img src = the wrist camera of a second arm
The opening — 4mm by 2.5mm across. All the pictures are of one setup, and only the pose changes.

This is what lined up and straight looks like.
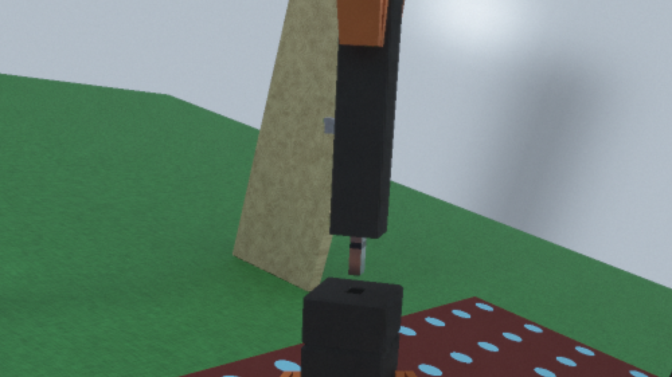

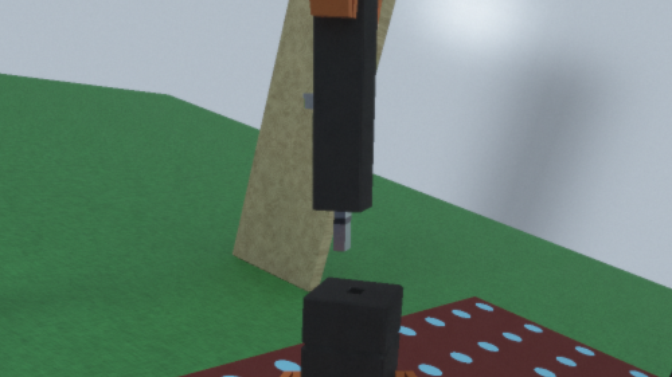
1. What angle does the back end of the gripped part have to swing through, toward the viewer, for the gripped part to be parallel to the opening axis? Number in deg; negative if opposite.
0

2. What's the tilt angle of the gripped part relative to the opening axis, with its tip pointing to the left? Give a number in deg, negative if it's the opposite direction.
-2

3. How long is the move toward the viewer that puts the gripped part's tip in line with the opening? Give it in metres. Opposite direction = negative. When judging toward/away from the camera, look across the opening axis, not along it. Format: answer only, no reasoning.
0.0008

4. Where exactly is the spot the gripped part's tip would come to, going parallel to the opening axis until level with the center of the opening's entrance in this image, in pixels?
x=339, y=288

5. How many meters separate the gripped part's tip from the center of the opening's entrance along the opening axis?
0.0069 m

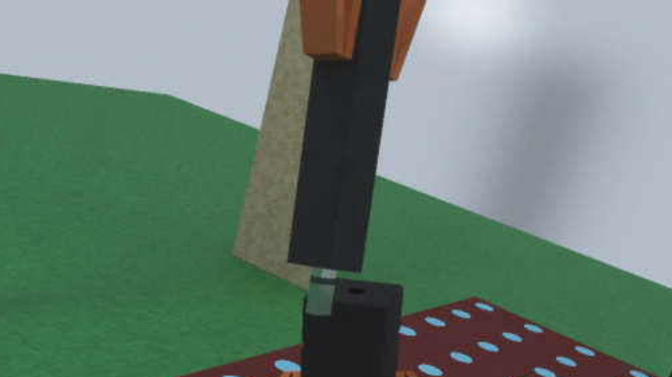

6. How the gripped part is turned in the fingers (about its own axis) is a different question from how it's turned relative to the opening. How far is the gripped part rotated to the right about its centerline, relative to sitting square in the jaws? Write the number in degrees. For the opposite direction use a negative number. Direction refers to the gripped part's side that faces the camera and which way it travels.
0

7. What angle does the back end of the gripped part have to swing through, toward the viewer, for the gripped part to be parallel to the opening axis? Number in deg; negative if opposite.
11

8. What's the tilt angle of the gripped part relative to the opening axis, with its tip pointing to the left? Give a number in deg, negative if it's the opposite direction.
5

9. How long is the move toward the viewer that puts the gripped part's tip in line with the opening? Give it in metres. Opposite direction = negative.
-0.0179

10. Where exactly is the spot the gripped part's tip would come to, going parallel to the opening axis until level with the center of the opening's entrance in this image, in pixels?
x=317, y=317

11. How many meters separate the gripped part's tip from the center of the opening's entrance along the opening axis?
0.0005 m

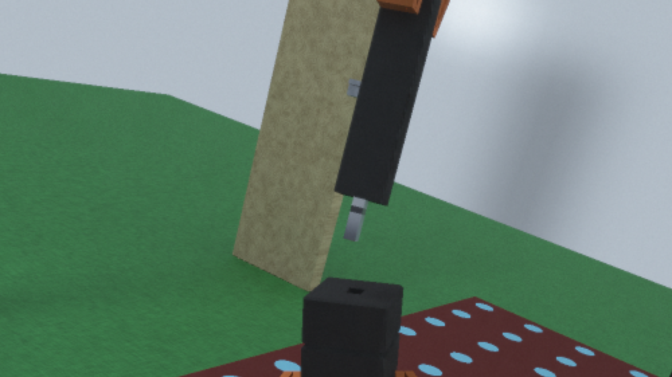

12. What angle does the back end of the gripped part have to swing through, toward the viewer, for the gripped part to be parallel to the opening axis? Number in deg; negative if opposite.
9

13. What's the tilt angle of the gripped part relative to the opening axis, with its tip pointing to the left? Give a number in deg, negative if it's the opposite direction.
11

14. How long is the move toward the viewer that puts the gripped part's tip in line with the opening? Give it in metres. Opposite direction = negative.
-0.0002

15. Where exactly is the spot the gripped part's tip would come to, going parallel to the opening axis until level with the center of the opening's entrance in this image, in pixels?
x=347, y=290

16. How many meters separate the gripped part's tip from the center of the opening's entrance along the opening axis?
0.0088 m

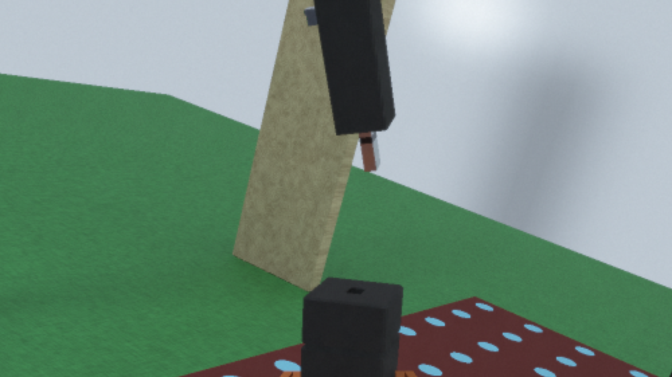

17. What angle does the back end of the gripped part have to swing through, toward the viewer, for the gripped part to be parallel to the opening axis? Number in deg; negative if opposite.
-12

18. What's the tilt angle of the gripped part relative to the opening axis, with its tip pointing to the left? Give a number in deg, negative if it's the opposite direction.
-12

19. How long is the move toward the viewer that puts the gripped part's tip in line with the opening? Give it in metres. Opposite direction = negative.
-0.0004

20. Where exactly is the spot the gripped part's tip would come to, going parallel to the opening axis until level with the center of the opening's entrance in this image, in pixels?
x=364, y=291

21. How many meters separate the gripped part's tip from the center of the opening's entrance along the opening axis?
0.0209 m
